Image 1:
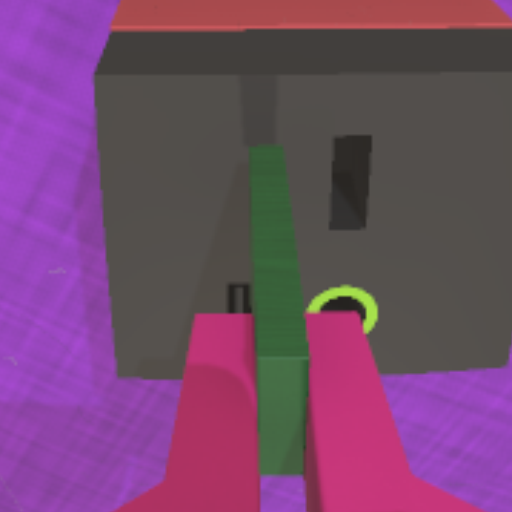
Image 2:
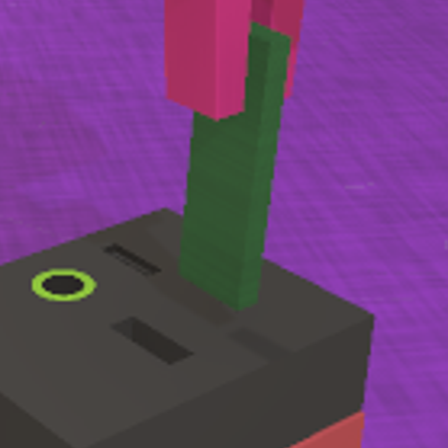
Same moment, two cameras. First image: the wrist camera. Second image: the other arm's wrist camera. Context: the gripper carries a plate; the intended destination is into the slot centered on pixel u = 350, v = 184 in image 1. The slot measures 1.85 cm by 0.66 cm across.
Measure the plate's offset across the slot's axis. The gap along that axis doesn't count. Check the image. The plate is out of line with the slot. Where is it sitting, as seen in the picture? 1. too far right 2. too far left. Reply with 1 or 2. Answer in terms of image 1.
2

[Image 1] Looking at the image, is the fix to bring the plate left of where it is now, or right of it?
The fix is to bring it right.

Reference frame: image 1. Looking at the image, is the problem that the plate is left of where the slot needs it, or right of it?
It's left of it.

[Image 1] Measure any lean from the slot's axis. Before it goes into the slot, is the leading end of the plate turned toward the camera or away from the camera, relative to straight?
away

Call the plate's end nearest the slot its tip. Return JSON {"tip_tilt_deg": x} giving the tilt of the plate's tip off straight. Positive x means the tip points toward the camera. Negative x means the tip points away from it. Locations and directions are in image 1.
{"tip_tilt_deg": -3}

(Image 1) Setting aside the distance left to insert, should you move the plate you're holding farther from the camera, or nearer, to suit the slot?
Farther

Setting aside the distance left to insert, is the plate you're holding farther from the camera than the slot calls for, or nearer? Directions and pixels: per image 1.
Nearer
